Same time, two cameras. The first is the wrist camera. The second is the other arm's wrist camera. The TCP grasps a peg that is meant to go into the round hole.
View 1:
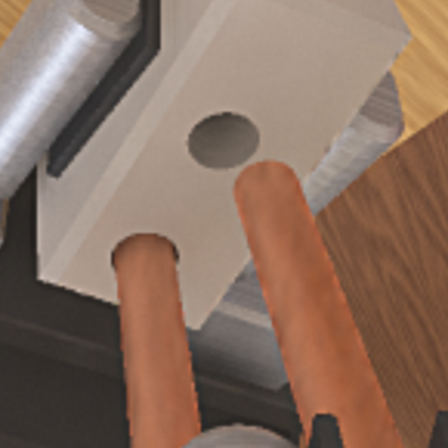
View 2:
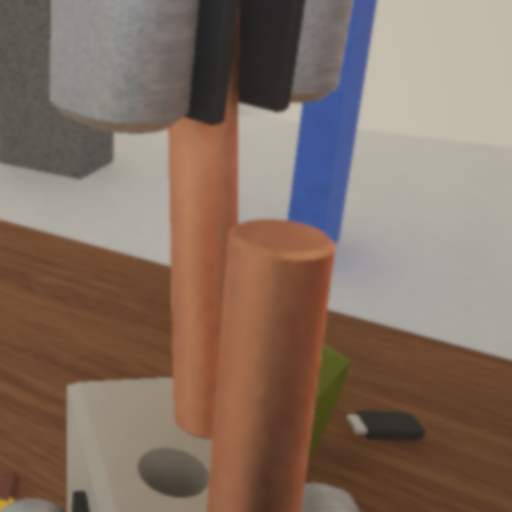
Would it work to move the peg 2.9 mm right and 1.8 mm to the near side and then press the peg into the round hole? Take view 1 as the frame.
Not yet. That move goes the wrong way. Tilt the peg's rear end 2.6 deg left and 6.0 deg to the far side, pivoting on its leading end. Move the peg 2.9 mm left and 1.8 mm to the near side. Then push it straight in.
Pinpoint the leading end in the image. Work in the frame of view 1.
[265, 186]
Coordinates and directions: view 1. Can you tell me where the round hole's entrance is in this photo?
[223, 141]
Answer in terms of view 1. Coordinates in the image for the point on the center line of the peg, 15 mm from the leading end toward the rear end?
[302, 293]
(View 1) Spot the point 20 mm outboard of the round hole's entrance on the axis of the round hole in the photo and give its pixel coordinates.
[259, 297]
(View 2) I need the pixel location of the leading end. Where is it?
[205, 423]
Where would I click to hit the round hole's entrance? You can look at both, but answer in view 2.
[173, 471]
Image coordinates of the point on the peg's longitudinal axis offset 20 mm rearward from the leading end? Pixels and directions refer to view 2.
[203, 241]
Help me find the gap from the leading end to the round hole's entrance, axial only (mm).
5.5
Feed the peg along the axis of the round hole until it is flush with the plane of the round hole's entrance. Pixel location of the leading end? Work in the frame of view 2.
[202, 466]
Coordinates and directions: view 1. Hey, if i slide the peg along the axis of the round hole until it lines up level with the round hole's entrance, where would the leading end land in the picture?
[255, 148]
